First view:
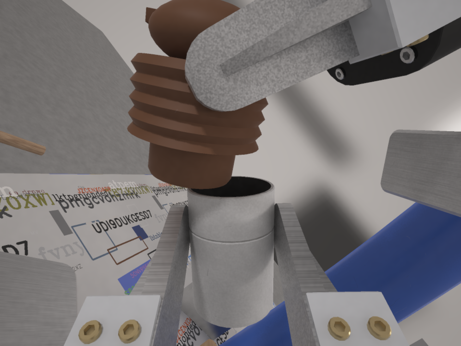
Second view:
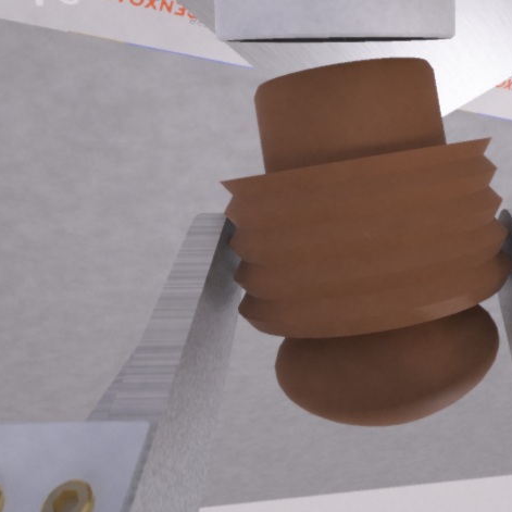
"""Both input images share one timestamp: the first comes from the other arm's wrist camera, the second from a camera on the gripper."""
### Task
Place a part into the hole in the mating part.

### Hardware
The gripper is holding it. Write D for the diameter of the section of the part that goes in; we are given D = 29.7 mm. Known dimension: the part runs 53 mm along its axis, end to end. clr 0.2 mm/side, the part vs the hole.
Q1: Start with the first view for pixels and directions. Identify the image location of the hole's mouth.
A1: [230, 185]
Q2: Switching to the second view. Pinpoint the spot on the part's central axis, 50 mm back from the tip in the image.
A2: [392, 383]
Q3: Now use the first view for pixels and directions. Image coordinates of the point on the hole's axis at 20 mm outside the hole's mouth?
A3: [229, 131]
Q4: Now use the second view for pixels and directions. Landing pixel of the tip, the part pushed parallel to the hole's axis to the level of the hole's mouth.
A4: [342, 42]
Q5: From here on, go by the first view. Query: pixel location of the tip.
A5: [190, 173]
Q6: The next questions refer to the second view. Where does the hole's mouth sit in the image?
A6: [336, 40]
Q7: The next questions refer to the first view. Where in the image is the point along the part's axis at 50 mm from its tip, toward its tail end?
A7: [212, 17]
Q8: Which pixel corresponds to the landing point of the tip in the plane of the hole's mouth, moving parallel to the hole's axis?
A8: [191, 188]
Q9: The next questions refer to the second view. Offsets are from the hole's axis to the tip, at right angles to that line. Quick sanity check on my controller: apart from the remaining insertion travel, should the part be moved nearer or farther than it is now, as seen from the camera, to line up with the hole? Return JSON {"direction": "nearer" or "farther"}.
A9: {"direction": "nearer"}
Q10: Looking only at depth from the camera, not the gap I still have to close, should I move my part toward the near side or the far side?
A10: Toward the near side.
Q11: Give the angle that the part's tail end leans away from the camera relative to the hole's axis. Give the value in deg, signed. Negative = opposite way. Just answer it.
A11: -10
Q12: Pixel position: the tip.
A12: [343, 76]
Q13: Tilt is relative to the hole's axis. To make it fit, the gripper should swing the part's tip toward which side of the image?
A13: Right
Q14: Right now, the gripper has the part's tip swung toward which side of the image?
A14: Left
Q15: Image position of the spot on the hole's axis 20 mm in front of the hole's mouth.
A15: [339, 181]
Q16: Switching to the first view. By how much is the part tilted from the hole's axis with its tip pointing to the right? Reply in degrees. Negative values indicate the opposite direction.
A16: -11
